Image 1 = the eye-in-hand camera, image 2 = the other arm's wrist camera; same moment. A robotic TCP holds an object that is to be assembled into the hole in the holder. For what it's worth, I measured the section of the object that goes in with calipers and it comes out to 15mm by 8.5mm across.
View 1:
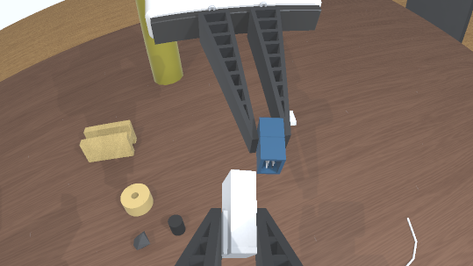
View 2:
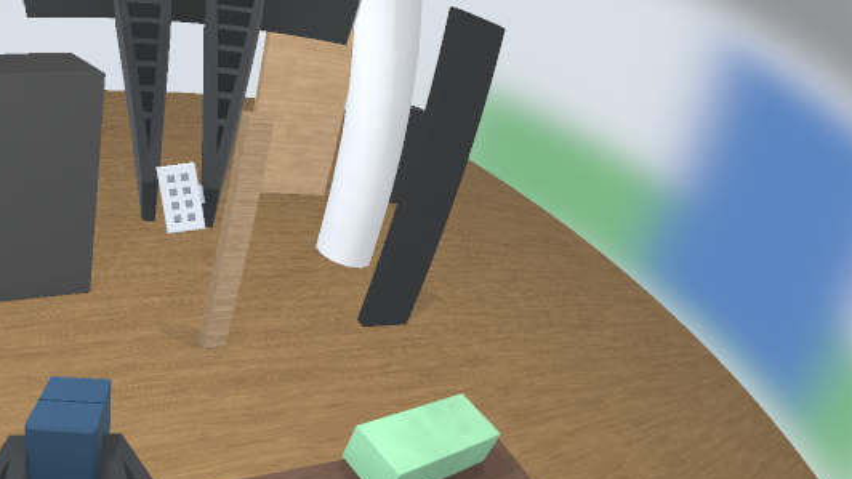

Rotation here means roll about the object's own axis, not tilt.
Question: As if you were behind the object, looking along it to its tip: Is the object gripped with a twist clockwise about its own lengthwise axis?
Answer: yes
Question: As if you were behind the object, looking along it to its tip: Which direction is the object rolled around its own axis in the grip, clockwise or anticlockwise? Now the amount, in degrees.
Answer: clockwise, 14 deg
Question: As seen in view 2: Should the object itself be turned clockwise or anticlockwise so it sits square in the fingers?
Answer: clockwise
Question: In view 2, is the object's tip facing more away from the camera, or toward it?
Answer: toward
